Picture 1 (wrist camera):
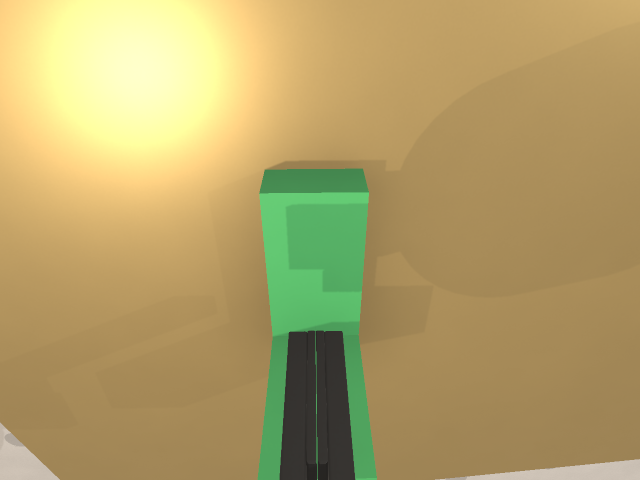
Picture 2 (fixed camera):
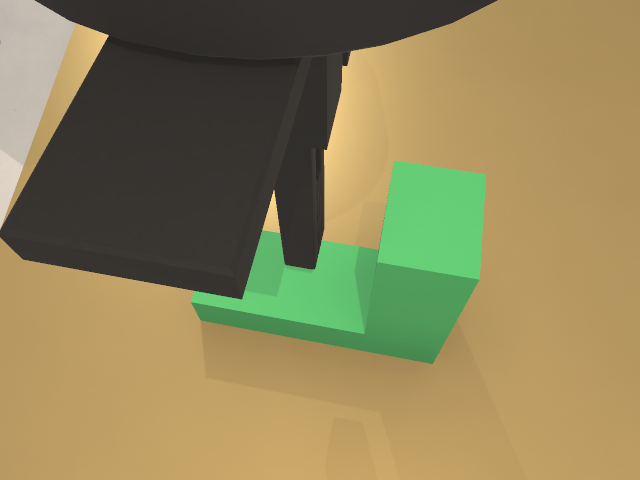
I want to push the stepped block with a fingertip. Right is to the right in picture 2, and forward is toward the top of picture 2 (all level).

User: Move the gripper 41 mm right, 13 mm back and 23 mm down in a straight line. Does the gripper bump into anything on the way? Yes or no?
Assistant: Yes
